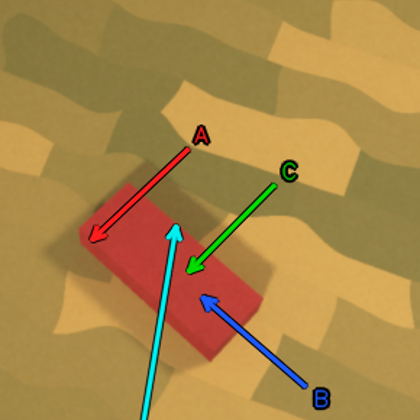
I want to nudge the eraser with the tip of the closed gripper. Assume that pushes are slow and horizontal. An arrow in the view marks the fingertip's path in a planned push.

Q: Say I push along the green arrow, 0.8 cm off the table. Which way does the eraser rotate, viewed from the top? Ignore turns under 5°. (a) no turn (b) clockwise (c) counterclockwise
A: b
